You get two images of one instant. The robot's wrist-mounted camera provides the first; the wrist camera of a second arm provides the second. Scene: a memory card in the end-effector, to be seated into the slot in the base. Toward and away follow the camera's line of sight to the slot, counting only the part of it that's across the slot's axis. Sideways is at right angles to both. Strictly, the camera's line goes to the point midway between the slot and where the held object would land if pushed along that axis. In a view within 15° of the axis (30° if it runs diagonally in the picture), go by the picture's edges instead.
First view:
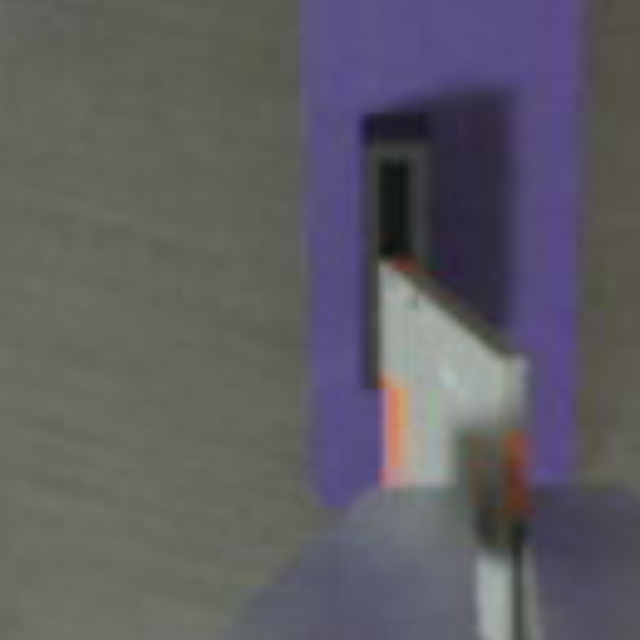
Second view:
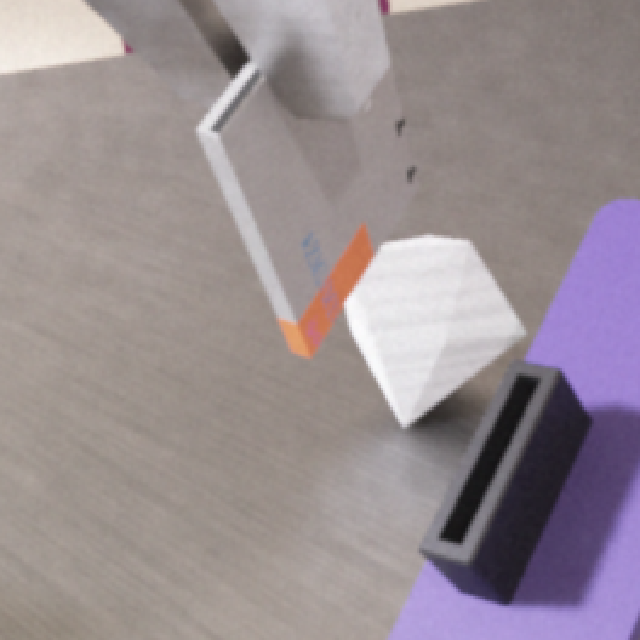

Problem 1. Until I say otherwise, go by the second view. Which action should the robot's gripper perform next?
Tilt the memory card's back end 12° left and 11° to the far side, pivoting on its leading end. Shift the memory card 1.2 mm left and 0.8 mm to the near side. Then guide it straight in.
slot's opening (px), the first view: (395, 269)
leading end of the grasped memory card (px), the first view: (393, 386)
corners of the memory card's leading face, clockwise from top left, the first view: (380, 259), (402, 258), (405, 506), (384, 508)
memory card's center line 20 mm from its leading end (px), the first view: (461, 458)
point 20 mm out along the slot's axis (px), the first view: (394, 330)
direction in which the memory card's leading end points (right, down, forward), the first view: [-0.27, -0.06, 0.96]
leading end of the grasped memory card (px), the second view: (359, 267)
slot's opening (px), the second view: (490, 456)
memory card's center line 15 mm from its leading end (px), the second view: (328, 170)
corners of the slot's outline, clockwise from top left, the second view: (518, 373), (542, 378), (461, 545), (437, 539)
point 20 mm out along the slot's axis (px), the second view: (426, 374)
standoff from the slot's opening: 38.6 mm
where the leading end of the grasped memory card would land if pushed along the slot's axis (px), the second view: (495, 447)
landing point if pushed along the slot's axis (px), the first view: (395, 257)

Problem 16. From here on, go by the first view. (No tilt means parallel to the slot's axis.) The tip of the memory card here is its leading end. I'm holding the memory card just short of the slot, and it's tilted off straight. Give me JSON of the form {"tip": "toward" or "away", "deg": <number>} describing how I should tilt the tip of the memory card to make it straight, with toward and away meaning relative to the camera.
{"tip": "toward", "deg": 5}

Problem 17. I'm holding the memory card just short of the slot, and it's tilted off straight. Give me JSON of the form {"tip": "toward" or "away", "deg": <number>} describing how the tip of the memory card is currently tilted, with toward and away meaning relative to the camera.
{"tip": "away", "deg": 5}
